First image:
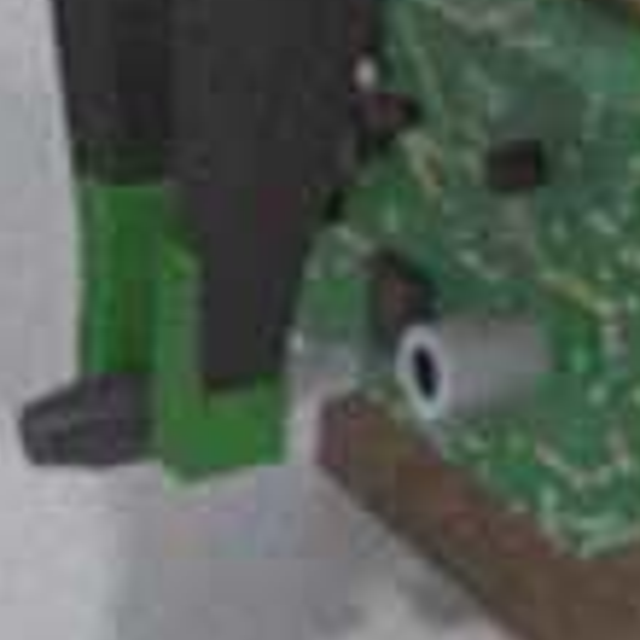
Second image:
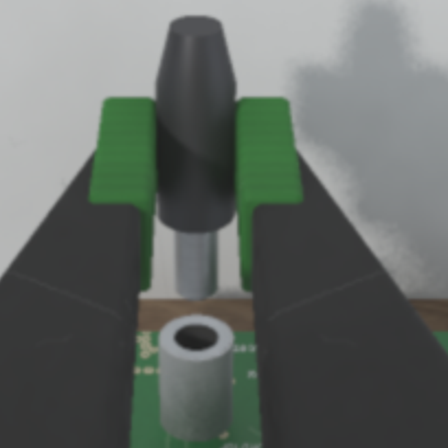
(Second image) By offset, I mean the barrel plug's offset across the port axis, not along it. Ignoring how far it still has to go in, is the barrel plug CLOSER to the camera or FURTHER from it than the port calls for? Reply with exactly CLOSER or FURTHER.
CLOSER
